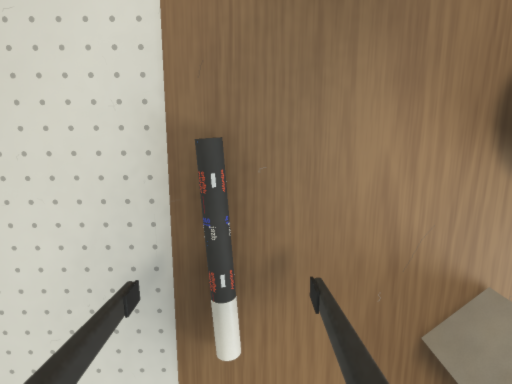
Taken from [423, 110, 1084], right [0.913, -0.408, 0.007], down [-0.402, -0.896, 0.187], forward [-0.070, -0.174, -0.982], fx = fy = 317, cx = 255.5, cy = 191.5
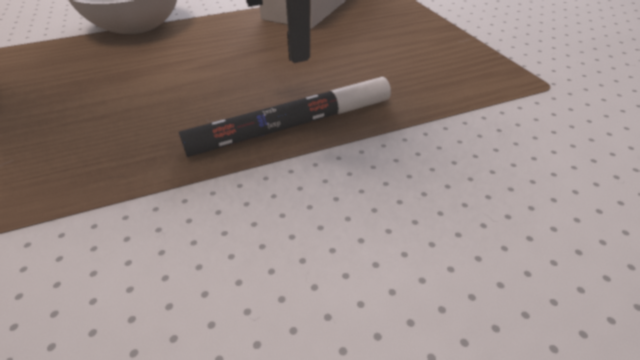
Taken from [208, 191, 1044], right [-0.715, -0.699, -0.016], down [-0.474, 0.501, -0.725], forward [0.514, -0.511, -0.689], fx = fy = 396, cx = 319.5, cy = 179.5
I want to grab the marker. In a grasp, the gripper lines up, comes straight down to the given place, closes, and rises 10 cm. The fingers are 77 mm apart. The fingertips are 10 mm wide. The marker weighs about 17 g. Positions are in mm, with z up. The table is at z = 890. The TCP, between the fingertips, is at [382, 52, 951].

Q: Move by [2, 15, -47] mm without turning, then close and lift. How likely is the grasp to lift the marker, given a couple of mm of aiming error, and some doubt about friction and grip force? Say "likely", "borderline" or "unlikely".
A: unlikely

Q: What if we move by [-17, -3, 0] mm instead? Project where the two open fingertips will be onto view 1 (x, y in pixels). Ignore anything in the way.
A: [110, 309] and [278, 305]

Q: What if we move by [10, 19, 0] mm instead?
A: [139, 244] and [313, 241]
